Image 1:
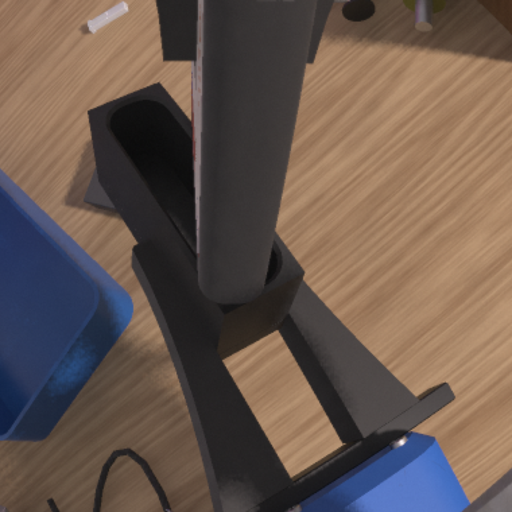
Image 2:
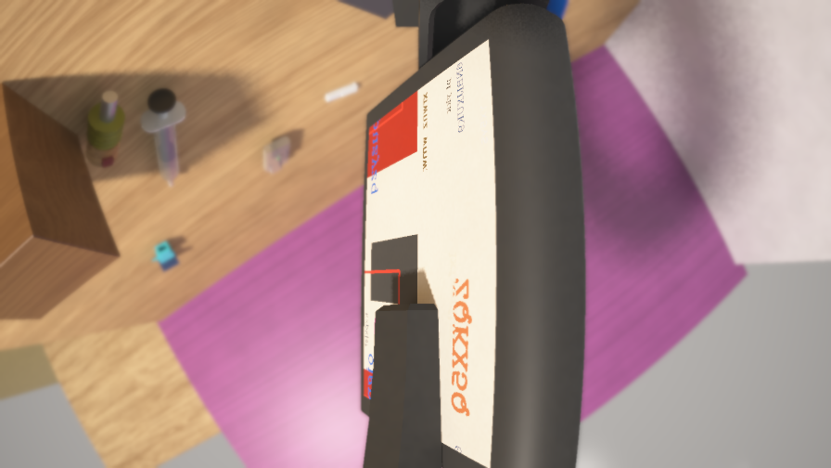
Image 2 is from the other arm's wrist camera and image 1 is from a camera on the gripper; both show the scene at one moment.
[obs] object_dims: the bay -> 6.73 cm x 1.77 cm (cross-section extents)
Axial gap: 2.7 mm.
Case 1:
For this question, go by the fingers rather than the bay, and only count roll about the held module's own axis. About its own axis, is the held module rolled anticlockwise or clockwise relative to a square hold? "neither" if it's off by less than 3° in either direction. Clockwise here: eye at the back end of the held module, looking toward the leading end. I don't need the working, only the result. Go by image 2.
neither
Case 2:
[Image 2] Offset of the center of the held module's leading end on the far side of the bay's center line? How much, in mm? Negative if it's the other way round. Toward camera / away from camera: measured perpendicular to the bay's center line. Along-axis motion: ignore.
-9.1
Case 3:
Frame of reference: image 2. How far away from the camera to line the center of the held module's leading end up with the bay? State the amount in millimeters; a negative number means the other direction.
9.1
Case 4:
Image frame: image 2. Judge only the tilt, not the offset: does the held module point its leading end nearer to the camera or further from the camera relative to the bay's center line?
Nearer
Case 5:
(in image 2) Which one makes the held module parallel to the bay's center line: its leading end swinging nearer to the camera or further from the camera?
Further
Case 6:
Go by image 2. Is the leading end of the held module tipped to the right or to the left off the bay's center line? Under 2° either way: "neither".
neither
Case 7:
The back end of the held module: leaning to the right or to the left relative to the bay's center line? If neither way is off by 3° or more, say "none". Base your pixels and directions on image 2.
none
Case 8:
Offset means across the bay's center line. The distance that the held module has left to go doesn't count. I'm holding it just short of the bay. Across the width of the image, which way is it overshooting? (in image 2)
To the left.
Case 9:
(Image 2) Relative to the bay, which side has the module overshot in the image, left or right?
Left
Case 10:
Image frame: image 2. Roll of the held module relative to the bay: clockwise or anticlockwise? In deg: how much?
Clockwise, 29°
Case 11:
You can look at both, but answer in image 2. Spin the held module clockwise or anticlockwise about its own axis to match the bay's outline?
Anticlockwise
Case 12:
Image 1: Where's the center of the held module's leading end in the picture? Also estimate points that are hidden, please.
(224, 191)
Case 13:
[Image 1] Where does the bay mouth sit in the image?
(188, 182)
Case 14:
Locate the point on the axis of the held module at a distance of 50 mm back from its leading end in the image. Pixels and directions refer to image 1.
(235, 29)
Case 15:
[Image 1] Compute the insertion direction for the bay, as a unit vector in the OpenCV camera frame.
[-0.01, 0.37, 0.93]
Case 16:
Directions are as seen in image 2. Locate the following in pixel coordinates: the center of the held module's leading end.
(446, 79)
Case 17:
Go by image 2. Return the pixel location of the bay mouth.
(466, 88)
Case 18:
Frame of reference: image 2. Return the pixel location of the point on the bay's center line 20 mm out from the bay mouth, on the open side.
(470, 165)
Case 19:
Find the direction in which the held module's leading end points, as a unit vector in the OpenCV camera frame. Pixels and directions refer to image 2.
[0.01, -0.99, 0.11]
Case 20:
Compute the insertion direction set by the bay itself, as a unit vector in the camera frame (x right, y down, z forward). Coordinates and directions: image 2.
[0.00, -0.98, 0.19]
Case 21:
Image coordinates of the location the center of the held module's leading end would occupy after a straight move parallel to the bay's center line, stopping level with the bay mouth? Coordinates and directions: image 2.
(445, 69)
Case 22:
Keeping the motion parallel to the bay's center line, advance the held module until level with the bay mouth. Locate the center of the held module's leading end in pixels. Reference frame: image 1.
(224, 197)
